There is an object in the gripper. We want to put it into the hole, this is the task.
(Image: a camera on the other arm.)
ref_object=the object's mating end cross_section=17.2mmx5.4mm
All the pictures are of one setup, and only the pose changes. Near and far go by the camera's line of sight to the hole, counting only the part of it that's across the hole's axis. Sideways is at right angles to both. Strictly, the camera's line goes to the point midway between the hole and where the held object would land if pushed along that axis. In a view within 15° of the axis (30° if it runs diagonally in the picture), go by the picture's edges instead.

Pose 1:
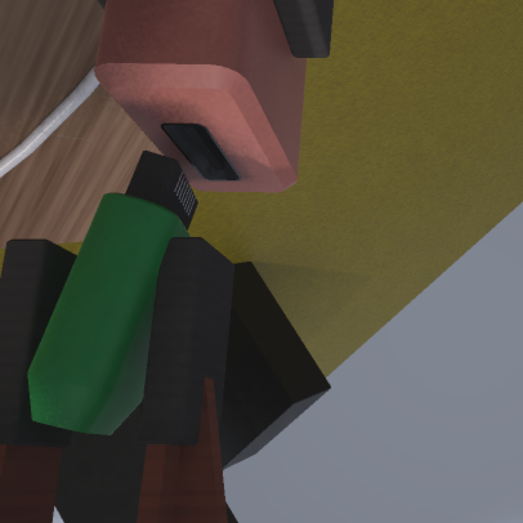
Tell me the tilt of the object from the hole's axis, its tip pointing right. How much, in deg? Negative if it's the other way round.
+12
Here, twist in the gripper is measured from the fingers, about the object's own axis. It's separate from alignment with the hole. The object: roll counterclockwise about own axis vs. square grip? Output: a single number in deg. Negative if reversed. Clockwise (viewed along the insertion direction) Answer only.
-14
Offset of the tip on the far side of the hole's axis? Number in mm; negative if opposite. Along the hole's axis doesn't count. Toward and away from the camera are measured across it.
+3.6
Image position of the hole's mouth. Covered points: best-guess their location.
(204, 154)

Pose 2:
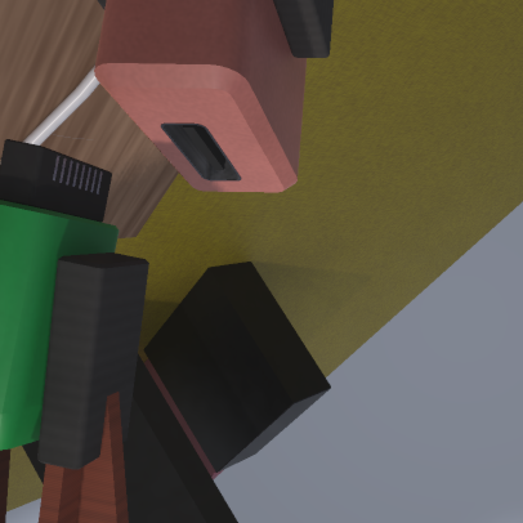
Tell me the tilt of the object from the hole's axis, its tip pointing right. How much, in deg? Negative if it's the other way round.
+2
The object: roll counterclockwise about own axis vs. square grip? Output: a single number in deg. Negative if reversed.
0
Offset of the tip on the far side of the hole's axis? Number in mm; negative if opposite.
-0.4
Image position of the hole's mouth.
(204, 154)

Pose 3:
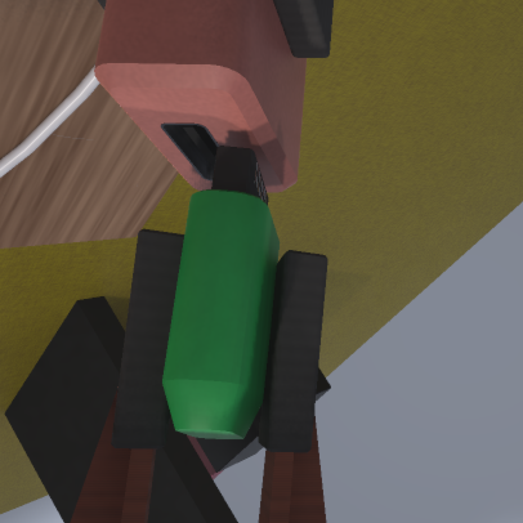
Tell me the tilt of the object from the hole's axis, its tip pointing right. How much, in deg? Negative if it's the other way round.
+1
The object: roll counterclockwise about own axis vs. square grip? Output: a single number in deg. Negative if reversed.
+15
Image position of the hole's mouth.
(204, 154)

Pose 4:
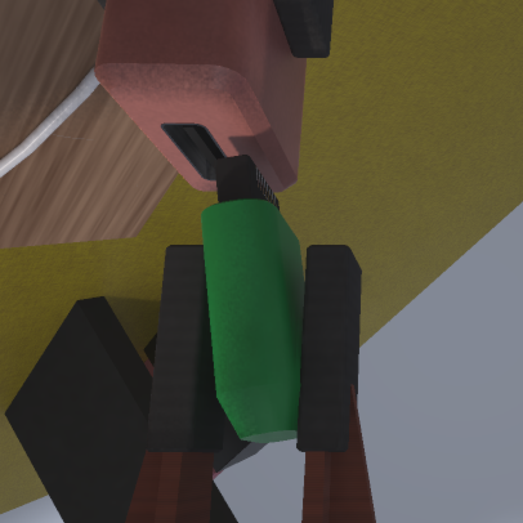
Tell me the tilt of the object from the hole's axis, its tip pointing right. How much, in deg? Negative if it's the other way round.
-10
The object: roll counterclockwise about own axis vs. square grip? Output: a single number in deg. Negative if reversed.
0
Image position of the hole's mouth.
(204, 154)

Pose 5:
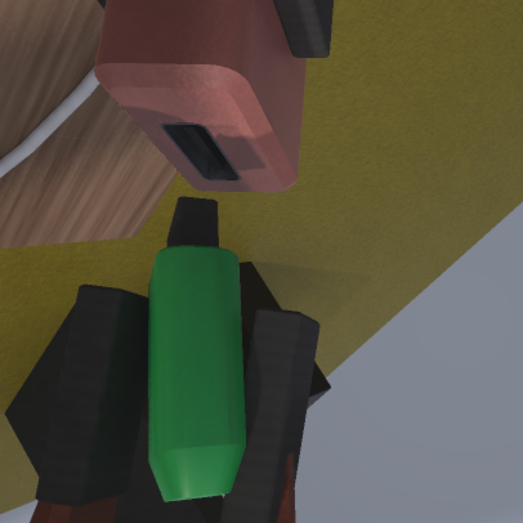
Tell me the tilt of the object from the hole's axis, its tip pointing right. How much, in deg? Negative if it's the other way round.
-7
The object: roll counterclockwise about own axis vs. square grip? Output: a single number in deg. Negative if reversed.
-28
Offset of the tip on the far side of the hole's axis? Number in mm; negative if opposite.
-1.5
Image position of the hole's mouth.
(204, 154)

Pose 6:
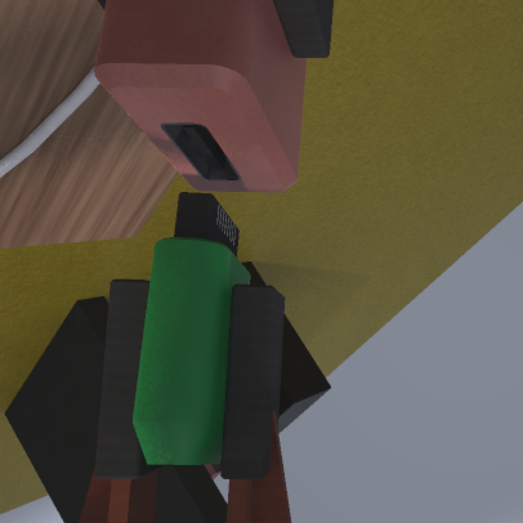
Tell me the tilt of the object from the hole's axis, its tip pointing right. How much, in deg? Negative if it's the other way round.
0
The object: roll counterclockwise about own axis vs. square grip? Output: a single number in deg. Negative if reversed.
+3
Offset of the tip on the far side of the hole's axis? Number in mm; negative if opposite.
+6.4
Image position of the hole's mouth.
(204, 154)

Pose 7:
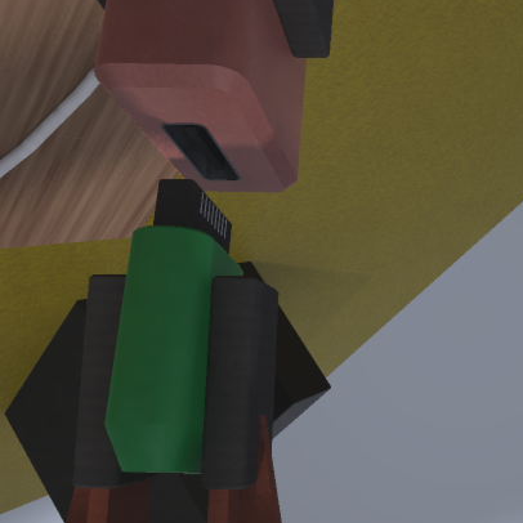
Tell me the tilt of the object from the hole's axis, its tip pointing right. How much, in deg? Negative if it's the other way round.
0
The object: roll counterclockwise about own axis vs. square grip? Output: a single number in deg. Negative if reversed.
0
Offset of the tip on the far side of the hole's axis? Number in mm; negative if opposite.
0.0
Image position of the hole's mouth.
(204, 154)
